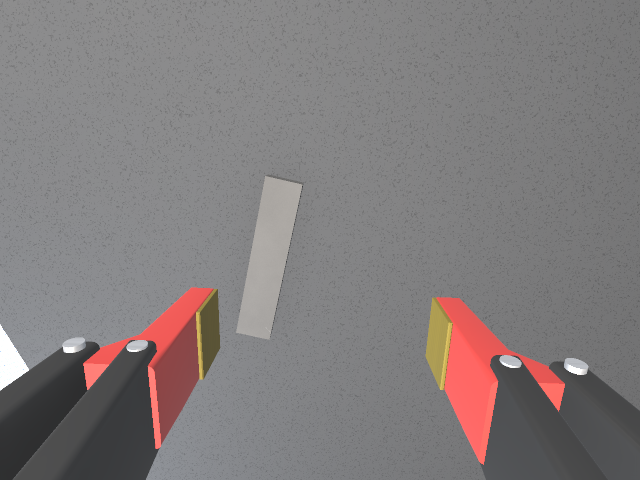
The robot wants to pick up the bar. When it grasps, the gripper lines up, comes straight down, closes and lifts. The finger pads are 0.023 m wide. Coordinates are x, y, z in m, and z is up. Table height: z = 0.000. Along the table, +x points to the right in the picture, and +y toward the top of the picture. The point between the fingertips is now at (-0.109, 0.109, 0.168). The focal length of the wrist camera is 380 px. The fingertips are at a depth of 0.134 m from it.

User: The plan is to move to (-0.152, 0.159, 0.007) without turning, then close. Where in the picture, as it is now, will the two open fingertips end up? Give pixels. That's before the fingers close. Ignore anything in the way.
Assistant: (217, 154) and (318, 157)

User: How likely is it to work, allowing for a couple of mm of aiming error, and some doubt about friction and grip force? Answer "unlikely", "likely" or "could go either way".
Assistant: unlikely

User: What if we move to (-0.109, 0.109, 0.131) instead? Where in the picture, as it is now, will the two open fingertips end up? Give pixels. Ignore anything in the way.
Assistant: (242, 281) and (407, 287)

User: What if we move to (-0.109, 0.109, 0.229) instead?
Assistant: (133, 457) and (505, 475)
